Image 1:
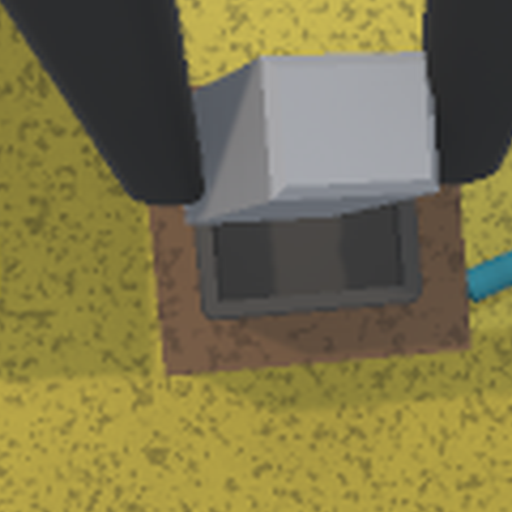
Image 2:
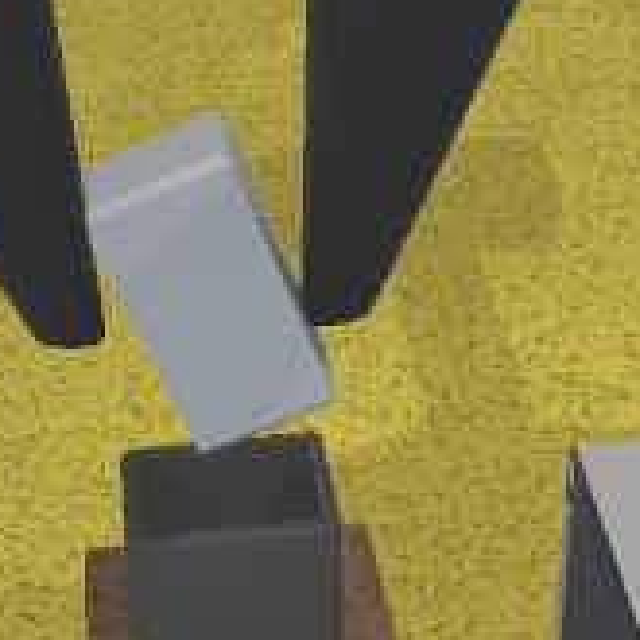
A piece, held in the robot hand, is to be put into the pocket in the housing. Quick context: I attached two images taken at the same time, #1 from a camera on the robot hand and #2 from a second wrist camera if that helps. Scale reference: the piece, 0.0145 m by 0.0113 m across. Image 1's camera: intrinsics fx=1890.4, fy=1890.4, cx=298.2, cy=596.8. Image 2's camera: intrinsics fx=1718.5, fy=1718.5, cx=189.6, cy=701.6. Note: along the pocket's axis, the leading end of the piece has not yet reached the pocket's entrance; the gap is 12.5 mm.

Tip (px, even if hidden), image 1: (252, 160)
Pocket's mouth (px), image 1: (304, 215)
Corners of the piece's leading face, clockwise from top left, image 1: (184, 112), (311, 108), (318, 207), (192, 214)
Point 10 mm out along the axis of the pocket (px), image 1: (303, 211)
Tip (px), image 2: (266, 403)
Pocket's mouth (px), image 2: (226, 485)
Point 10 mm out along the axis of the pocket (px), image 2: (220, 404)
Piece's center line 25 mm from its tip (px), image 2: (164, 190)
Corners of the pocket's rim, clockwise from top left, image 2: (136, 455), (305, 438), (322, 517), (142, 535)
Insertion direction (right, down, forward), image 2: [0.08, 0.76, 0.64]
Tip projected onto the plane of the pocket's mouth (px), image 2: (271, 506)
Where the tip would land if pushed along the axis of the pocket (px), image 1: (256, 169)
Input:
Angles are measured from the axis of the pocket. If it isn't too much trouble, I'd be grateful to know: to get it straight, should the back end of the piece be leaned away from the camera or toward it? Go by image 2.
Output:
Away
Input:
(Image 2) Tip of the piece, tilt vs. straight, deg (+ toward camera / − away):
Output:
-2°
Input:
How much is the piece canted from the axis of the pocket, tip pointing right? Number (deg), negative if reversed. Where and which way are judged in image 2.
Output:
19
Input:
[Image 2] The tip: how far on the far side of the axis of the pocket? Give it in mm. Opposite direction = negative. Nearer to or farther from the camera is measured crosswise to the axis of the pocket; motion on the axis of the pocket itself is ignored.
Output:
-4.8
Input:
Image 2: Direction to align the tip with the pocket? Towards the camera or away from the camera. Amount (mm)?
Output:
Away, 4.8 mm
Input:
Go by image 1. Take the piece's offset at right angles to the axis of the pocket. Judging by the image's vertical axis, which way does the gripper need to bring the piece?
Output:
Down
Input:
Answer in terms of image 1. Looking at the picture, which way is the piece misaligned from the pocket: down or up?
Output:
Up
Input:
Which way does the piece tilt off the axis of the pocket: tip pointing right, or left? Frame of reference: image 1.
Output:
Left
